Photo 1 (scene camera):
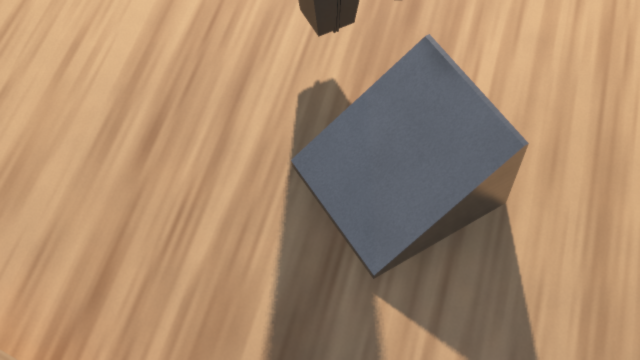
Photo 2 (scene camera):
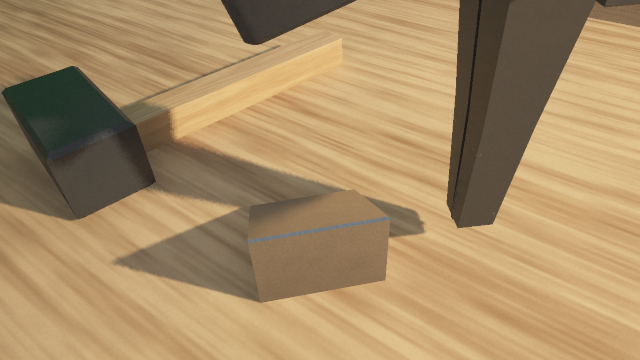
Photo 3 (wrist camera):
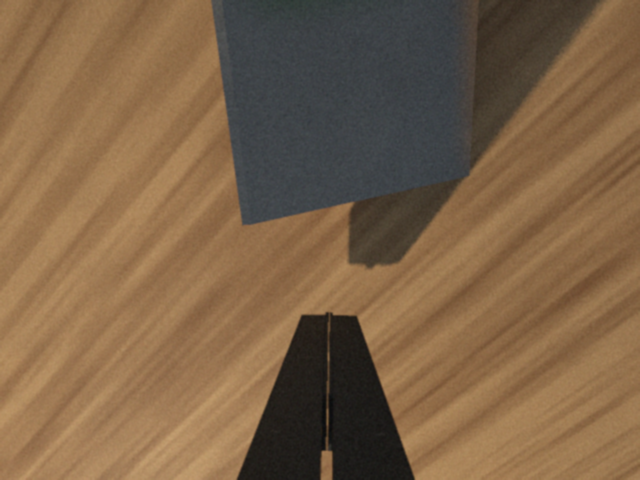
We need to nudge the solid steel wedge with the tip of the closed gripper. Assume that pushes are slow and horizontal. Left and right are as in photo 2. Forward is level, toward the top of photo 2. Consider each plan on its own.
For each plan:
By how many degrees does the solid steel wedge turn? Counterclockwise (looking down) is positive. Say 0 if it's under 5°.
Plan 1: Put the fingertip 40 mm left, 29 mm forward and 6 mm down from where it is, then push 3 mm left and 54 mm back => -11
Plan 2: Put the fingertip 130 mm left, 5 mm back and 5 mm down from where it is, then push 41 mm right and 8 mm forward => -9
